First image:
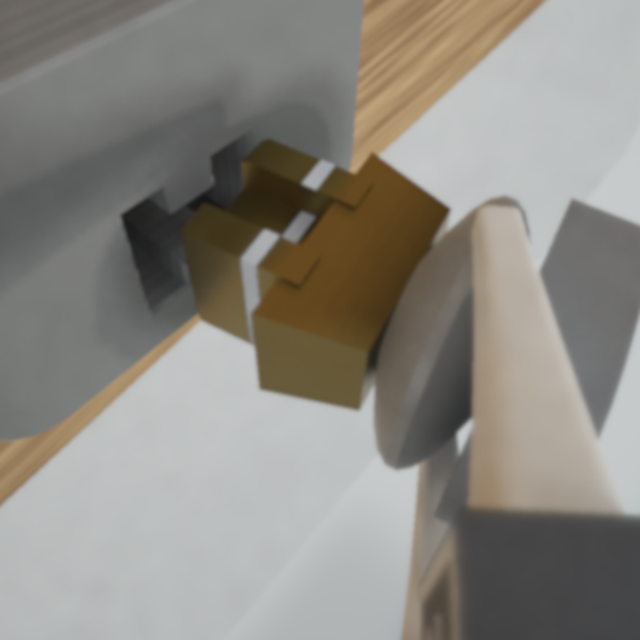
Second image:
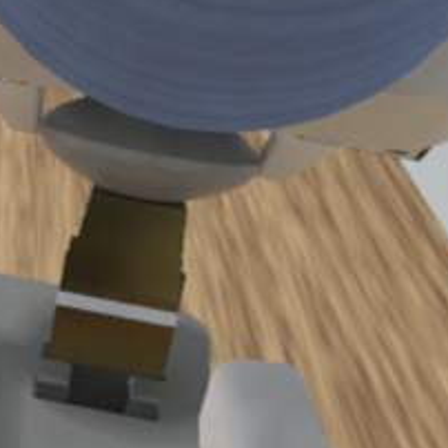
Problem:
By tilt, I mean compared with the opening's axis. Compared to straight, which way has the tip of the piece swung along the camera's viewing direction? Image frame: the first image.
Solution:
Toward the camera
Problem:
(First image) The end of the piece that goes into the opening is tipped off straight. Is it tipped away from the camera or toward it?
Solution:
toward
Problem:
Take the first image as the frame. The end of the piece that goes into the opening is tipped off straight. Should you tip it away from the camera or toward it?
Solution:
away
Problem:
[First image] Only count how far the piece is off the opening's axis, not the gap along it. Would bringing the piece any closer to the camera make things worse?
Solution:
No
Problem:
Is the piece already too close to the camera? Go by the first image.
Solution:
No
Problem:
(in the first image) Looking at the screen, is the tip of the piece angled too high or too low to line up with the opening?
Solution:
Too low
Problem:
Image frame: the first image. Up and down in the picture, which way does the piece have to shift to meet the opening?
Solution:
Down
